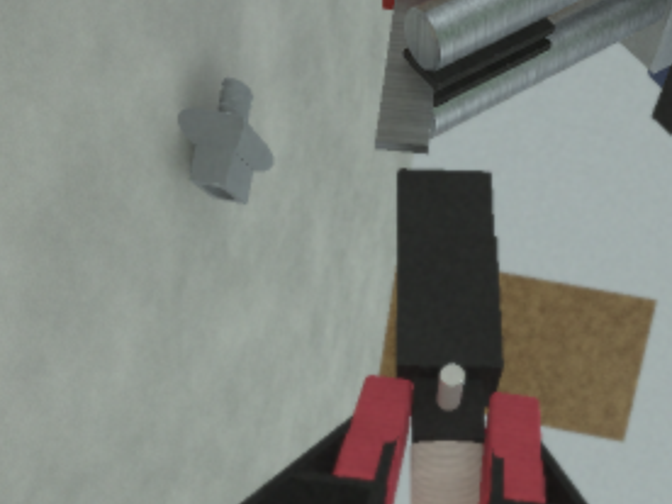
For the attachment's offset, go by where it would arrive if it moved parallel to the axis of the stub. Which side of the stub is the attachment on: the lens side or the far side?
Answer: the far side

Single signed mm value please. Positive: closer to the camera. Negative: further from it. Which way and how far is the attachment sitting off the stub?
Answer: -8

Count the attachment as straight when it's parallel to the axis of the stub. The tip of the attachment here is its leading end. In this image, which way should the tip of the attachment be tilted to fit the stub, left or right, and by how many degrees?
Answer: Right, 5 degrees

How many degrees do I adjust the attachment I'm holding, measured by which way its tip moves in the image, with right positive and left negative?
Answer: 5°

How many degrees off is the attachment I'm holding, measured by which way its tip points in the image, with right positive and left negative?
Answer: -5°

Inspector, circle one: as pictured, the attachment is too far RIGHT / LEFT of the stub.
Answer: Right
